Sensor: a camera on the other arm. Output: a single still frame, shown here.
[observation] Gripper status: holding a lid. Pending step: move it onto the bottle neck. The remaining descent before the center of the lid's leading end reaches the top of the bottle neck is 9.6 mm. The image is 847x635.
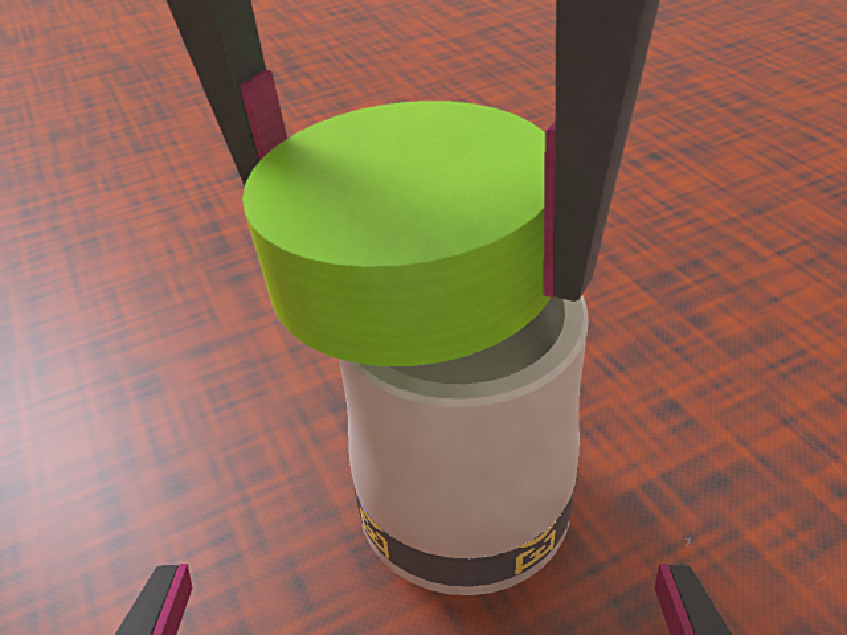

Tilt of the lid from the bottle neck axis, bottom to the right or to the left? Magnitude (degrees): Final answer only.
Right, 3°
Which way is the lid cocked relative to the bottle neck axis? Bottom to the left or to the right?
Right
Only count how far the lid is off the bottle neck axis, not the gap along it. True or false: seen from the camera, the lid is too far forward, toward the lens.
False
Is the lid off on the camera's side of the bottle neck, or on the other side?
the other side
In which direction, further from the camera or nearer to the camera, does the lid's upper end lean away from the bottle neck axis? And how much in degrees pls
Further, 2°
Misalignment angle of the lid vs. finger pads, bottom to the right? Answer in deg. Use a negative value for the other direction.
0
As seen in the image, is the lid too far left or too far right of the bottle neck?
Too far left
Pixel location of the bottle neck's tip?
(459, 307)
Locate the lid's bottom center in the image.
(413, 266)
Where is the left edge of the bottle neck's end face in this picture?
(338, 313)
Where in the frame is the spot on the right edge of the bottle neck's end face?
(581, 301)
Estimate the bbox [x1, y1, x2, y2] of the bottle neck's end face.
[338, 236, 583, 398]
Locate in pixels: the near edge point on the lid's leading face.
(414, 367)
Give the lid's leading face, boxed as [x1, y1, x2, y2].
[270, 191, 559, 367]
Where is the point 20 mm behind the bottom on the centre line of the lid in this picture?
(401, 173)
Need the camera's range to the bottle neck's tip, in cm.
14.8 cm
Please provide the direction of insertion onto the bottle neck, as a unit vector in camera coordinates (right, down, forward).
[0.05, 0.74, 0.67]
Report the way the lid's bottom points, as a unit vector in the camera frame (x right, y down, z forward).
[0.10, 0.76, 0.65]
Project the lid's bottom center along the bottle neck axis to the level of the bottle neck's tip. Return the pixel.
(416, 305)
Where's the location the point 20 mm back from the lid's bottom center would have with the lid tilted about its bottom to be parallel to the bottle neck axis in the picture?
(406, 174)
